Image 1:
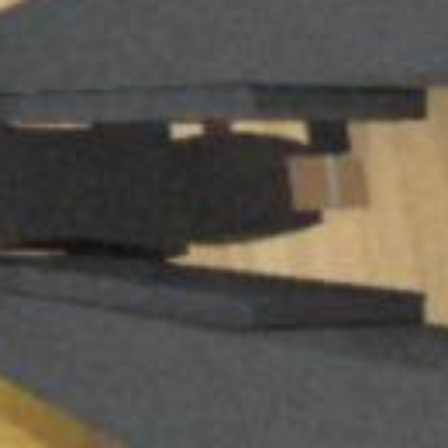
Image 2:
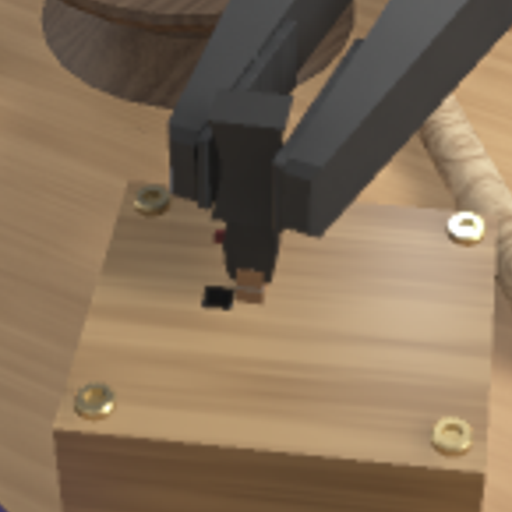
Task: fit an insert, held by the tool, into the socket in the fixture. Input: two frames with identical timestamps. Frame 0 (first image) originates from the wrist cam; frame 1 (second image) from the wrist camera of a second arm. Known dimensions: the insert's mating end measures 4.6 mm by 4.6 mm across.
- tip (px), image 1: [348, 188]
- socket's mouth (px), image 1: [326, 130]
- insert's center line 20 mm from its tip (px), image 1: [148, 189]
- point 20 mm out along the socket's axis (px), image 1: [128, 129]
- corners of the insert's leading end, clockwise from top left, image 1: [325, 168], [362, 155], [371, 209], [334, 219]
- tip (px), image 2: [252, 294]
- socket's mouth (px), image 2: [218, 297]
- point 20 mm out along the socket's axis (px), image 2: [216, 210]
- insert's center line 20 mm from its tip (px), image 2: [251, 206]
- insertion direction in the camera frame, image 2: [-0.03, 0.79, 0.61]
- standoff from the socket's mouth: 0.2 mm
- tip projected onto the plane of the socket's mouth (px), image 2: [252, 294]
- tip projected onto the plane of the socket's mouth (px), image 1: [349, 188]
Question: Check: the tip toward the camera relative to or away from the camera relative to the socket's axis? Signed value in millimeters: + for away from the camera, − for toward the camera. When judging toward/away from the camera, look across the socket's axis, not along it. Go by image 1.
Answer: -2.8
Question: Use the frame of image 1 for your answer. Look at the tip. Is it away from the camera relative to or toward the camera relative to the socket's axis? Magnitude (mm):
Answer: 2.8 mm toward
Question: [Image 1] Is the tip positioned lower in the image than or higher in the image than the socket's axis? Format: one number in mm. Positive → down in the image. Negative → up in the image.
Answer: 5.0
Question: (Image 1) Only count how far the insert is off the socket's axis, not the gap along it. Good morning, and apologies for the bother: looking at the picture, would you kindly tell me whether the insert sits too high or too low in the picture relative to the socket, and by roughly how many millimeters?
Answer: Too low, by 5.0 mm
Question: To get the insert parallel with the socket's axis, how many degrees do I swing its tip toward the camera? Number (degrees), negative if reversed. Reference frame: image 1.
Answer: 0
